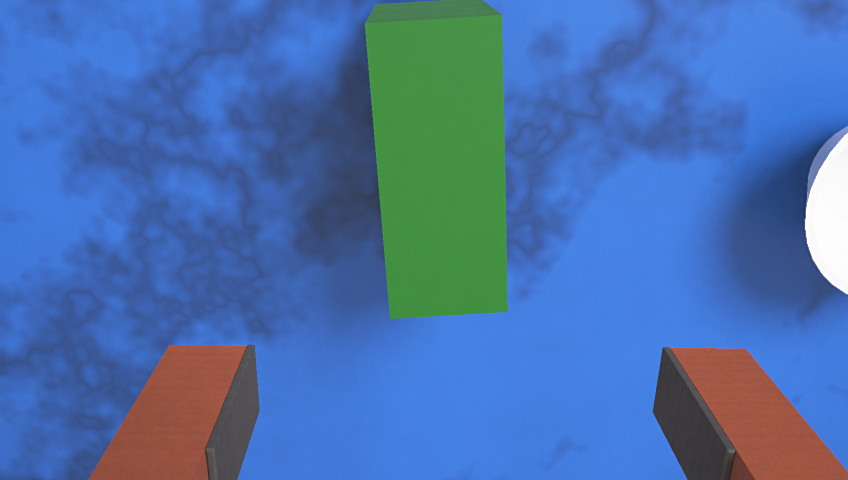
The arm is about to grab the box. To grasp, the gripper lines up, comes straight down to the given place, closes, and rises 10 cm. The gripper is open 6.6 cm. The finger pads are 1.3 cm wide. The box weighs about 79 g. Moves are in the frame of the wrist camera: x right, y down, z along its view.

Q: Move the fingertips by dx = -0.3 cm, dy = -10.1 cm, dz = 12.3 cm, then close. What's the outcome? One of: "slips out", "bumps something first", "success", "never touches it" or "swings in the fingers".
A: success

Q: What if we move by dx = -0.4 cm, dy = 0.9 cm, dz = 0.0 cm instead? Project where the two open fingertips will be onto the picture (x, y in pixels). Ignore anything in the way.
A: [235, 435] and [635, 436]

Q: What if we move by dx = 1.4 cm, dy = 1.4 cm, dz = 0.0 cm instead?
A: [343, 463] and [741, 464]

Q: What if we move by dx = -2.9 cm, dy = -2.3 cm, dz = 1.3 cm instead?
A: [114, 236] and [476, 240]
